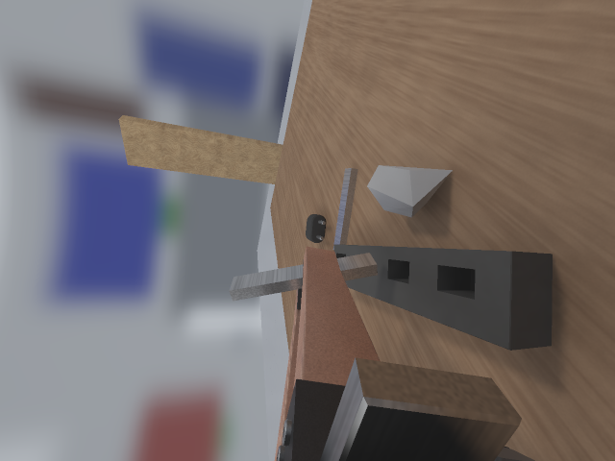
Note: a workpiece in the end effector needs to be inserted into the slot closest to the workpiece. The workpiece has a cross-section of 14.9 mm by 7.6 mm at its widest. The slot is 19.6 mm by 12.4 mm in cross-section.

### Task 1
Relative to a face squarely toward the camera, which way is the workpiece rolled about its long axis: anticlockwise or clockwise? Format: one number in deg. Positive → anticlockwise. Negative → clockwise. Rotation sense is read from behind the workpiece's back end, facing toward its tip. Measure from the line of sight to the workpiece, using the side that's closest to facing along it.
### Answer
-32.9
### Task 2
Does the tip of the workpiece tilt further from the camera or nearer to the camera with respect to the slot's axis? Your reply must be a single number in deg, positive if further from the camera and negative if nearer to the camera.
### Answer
-19.3
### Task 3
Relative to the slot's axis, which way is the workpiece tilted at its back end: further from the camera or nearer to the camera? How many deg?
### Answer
further, 19.3°
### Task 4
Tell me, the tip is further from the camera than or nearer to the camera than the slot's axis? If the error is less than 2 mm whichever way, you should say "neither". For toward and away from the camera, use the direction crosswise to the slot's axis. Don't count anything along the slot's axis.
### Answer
further
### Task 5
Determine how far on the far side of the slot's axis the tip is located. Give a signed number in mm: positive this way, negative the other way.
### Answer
+10
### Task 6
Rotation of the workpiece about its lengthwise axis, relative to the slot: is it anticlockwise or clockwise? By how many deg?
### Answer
clockwise, 24.2°
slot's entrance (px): (398, 270)
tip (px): (373, 263)
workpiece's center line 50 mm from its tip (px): (294, 277)
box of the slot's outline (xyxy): [387, 259, 409, 283]
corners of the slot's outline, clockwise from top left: (388, 259), (409, 261), (408, 283), (387, 278)
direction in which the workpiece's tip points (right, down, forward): [0.98, -0.17, 0.02]
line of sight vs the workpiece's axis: 77.0°
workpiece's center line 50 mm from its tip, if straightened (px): (296, 260)
